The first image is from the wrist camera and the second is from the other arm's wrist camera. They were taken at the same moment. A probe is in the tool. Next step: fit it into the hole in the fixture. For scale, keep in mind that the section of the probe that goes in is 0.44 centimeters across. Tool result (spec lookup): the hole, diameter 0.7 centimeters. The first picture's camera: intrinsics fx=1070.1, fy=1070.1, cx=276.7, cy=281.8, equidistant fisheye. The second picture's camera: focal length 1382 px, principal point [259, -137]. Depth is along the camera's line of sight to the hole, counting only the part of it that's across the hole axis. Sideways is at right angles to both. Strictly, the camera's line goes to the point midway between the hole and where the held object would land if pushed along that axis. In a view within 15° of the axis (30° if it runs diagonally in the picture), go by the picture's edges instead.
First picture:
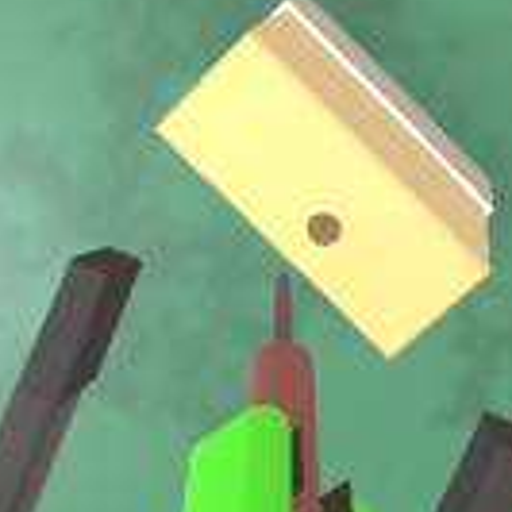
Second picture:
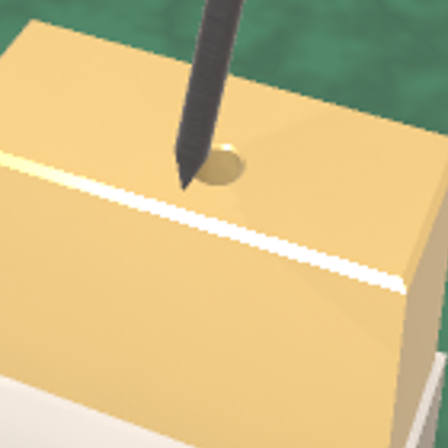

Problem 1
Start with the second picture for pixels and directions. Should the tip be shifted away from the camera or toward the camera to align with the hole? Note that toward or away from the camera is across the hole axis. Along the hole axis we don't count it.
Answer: away

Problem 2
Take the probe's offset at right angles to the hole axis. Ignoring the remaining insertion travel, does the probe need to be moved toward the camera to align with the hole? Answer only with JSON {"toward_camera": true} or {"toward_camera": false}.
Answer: {"toward_camera": false}

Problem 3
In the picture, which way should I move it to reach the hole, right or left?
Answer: right

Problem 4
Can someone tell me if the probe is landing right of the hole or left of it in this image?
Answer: It's landing left of it.

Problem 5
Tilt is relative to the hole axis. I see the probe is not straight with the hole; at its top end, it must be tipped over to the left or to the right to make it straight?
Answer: It must be tipped to the left.

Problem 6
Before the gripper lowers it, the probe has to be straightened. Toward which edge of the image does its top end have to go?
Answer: Left
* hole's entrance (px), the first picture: [324, 230]
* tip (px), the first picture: [283, 272]
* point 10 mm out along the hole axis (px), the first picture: [318, 245]
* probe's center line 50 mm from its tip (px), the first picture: [282, 394]
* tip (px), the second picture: [183, 187]
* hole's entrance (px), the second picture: [217, 164]
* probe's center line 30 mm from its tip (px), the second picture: [223, 7]
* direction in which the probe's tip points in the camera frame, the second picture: [-0.18, 0.82, 0.54]
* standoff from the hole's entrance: 5.6 mm
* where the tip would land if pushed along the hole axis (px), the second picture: [184, 218]
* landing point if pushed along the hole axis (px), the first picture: [287, 263]

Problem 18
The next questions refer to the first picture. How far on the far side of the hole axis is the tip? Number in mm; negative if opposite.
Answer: +9.8

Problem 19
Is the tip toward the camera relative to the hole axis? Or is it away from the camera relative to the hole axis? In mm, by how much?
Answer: away, 9.8 mm
